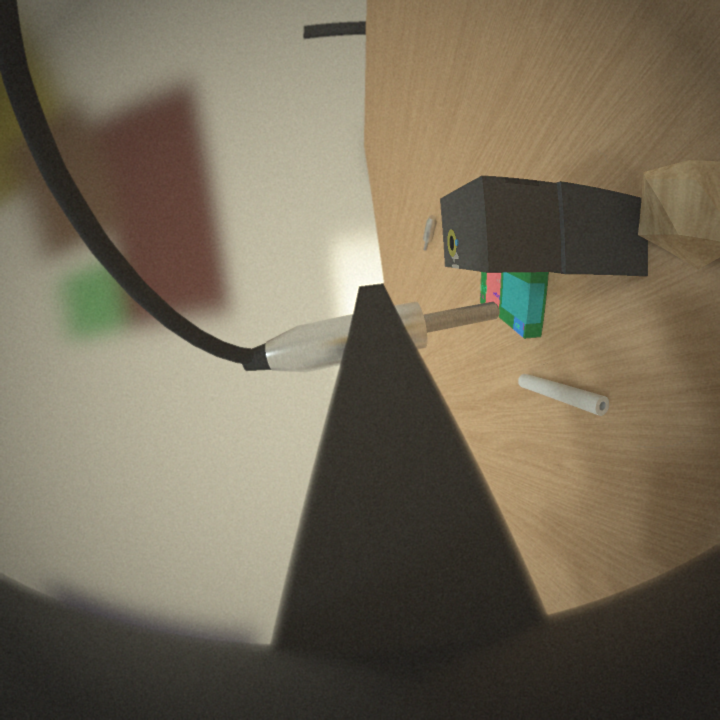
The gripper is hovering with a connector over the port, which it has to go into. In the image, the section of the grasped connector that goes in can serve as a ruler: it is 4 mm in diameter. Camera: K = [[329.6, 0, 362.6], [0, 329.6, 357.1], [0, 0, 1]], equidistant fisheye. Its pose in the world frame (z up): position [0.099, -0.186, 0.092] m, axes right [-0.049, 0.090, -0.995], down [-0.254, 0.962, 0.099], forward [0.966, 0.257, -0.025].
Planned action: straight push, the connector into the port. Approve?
Not yet. Swing the connector's tail end 6.0° toward the top of the picture, pivoting on its tip. Shift the connector 18 mm toward the top of the picture and 30 mm further from the camera. Then guide it straight in.
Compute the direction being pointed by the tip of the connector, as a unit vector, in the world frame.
[0.02, -0.10, -0.99]
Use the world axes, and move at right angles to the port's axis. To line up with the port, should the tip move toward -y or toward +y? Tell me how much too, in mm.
-y, 17 mm
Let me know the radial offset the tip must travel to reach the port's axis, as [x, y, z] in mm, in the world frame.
[30.3, -17.1, 0.0]
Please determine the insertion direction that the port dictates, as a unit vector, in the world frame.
[0.00, 0.00, -1.00]
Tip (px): x=496, y=309
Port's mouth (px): x=451, y=243
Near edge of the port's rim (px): x=454, y=242
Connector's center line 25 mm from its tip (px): x=388, y=331
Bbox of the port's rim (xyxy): [449, 235, 454, 250]
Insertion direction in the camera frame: [0.99, -0.10, 0.02]
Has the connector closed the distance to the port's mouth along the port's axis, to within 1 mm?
Yes
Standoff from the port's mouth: 0 mm
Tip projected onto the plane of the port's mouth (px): x=497, y=309
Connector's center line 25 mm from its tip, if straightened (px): x=386, y=318
